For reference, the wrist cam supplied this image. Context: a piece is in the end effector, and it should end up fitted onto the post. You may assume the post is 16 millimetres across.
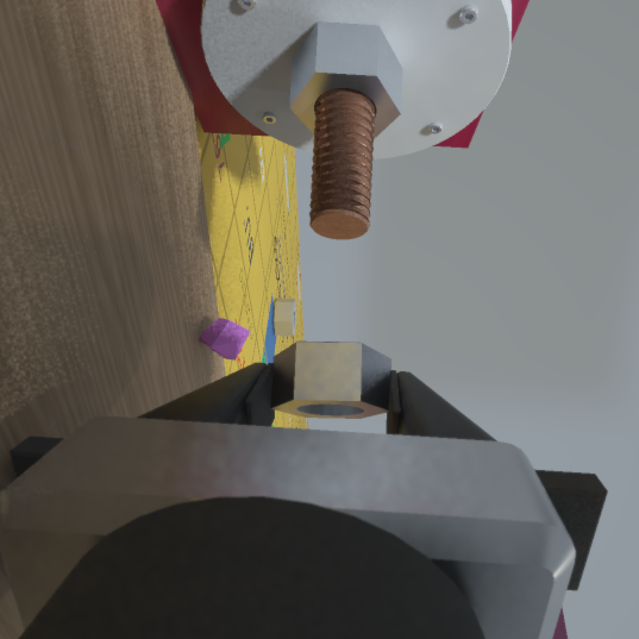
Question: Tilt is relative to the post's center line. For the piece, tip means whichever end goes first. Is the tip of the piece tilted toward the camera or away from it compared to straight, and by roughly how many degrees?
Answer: Away from the camera, 4°
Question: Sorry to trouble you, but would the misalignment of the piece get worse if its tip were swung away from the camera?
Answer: Yes
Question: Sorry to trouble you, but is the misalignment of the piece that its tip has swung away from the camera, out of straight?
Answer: Yes
